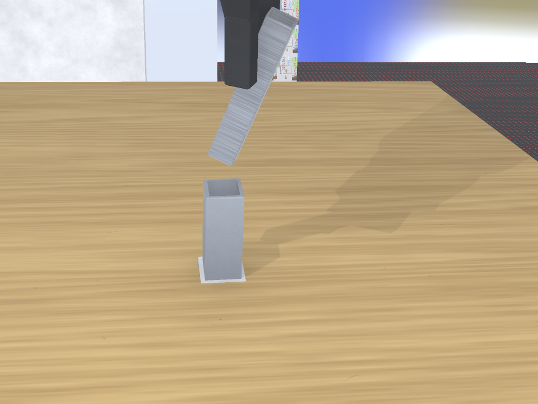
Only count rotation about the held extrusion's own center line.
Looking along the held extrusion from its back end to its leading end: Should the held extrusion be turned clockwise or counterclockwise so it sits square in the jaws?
Clockwise
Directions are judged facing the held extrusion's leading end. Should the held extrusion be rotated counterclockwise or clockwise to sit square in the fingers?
Counterclockwise
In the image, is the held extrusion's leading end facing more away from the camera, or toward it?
Away
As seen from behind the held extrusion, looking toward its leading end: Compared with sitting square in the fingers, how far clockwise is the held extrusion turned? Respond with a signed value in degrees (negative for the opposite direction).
-9
